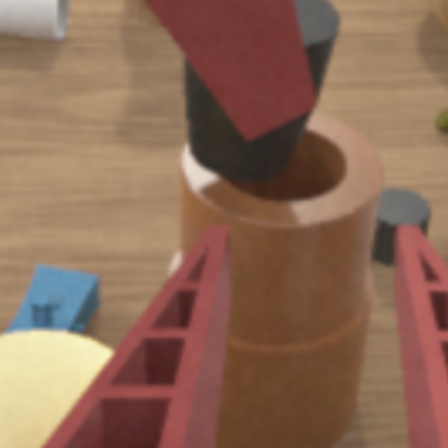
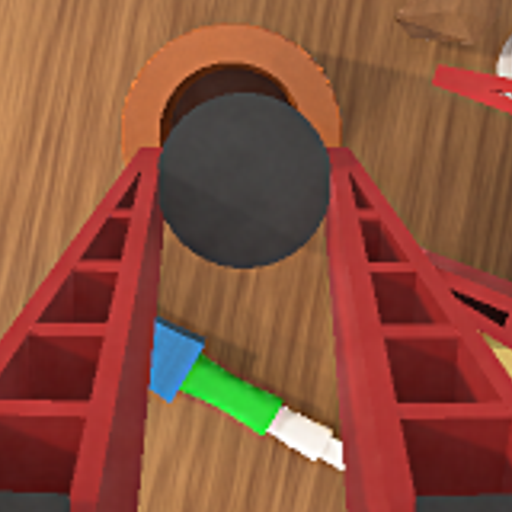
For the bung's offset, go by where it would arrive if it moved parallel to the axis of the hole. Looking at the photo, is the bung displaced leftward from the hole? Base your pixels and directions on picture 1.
Yes

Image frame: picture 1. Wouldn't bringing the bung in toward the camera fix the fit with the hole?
No

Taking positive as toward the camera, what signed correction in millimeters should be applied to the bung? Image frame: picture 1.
-6.1 mm

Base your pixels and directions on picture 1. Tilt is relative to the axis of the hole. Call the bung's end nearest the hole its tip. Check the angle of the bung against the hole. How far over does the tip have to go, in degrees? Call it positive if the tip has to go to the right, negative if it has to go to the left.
+6.0°

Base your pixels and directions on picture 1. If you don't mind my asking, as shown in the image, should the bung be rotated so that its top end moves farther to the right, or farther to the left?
Its top end should move 6.0° farther to the left.

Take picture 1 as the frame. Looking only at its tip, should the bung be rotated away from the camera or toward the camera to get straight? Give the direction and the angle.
Away from the camera, 3.5°

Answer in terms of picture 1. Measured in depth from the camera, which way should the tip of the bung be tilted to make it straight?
Away from the camera

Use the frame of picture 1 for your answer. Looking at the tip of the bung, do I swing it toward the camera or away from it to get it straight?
Away
